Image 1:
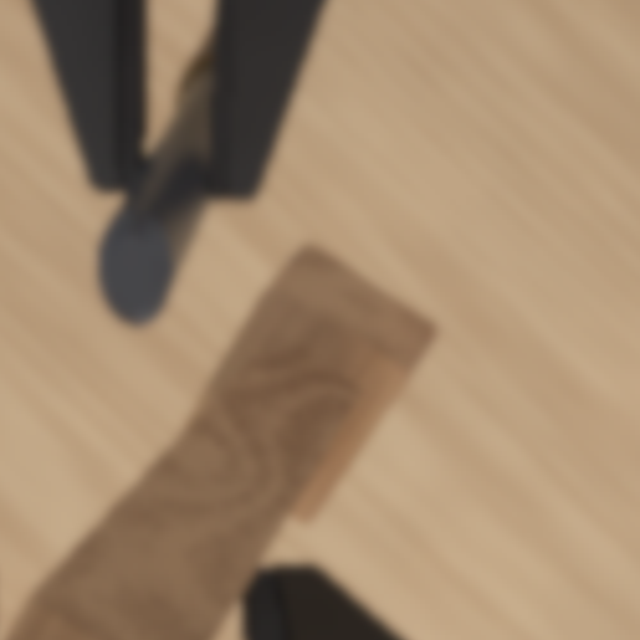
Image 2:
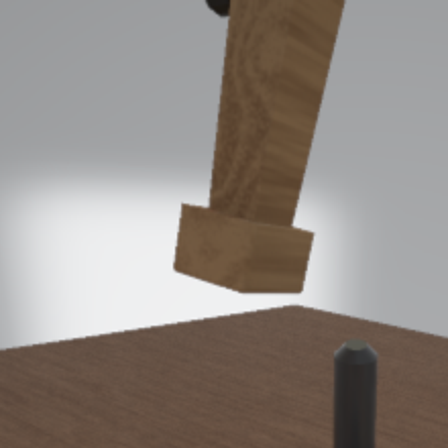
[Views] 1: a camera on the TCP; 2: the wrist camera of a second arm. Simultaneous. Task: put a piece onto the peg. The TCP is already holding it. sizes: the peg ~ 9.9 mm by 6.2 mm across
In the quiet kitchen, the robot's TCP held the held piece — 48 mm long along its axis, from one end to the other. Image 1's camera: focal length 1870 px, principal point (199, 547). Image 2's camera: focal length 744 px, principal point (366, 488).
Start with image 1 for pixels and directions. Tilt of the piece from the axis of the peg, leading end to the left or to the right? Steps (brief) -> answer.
Leading end at (324, 360)
30 mm back along its center line: (181, 554)
If it were straight, that would be at (283, 546)
The difference has a component of 91.6 px to the left
At about 16.24 px/mm, that's 91.6 / 16.24 = 5.6 mm
Its tail end leans asin(5.6 / 30) = 11° that way, so its leading end points to the right
So: right
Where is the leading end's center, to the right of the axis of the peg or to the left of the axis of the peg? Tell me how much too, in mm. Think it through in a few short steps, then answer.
Leading end at (324, 360), peg at (131, 275)
Gap along the axis ≈ 7.5 mm
Pushed straight on, it lands at (332, 324)
Its miss has a component of 205.9 px to the right
Scale that way ≈ 12.73 px/mm
Offset = 205.9 / 12.73 = 16.2 mm
So: right, 16.2 mm
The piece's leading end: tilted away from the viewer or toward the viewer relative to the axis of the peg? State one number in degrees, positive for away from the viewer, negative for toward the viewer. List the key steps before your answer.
If it were straight, the piece would be seen about 23° from end-on
It's seen about 30° from end-on
Its tail end leans 30 - 23 = 7° away from the viewer, so its leading end points toward the viewer
So: -7
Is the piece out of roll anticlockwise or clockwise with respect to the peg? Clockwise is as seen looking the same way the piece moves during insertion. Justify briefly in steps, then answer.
Across its leading end, its midline runs from (259, 317) to (390, 403)
Matched to the peg, that would run from (250, 348) to (401, 372)
So it's rolled about 27° clockwise
So: clockwise
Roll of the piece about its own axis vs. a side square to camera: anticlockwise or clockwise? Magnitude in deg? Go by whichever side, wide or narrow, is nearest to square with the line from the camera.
anticlockwise, 3°
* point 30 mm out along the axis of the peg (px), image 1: (50, 432)
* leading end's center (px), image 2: (240, 283)
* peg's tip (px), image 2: (356, 344)
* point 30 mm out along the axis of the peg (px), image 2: (359, 100)
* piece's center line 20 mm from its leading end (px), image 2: (267, 126)
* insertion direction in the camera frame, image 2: [-0.02, 0.91, 0.41]
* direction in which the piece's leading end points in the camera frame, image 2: [-0.23, 0.91, 0.35]
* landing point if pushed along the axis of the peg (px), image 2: (242, 337)
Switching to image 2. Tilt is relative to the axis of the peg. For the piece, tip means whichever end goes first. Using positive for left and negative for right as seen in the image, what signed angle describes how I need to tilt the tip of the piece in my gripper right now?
-12°
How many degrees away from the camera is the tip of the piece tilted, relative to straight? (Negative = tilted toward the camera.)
-2°
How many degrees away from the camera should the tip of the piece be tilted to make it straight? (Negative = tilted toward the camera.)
2°
